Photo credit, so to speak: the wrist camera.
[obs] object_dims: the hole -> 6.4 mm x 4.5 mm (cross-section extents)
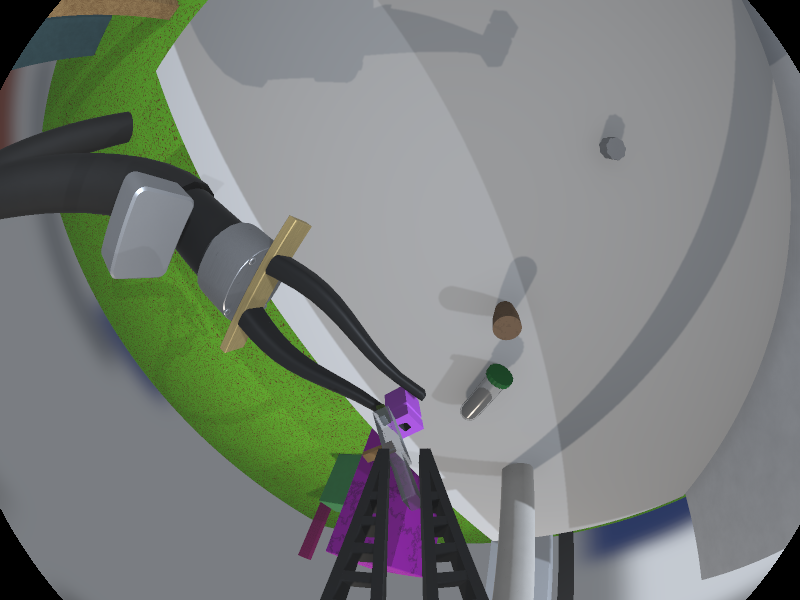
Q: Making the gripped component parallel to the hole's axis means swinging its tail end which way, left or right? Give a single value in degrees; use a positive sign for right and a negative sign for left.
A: -10

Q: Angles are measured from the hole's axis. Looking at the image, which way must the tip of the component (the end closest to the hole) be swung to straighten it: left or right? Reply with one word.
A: right

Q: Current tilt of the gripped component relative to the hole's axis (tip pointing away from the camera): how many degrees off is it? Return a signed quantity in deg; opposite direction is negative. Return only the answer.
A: 5

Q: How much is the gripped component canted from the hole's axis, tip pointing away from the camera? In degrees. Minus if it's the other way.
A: 5

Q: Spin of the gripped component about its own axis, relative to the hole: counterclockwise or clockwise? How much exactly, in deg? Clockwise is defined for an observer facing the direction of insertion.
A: Hard to tell from this view: probably between 26° clockwise and 7° counterclockwise. I'd look again from closer, or from another side.

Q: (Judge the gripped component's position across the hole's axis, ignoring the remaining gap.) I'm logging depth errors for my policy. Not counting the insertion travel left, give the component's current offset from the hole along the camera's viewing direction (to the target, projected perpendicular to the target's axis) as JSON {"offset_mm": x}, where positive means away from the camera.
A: {"offset_mm": -20}

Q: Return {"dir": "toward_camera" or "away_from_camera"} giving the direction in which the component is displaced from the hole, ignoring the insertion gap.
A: {"dir": "toward_camera"}

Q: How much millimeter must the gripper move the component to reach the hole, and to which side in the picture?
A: 10 mm to the right

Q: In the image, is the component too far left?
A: Yes
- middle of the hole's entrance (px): [405, 426]
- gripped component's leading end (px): [381, 408]
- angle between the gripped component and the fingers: 17°
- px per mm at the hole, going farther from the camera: 1.3
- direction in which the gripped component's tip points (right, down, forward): [-0.25, -0.28, 0.93]
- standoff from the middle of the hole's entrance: 6 mm
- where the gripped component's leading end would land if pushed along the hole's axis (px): [381, 399]
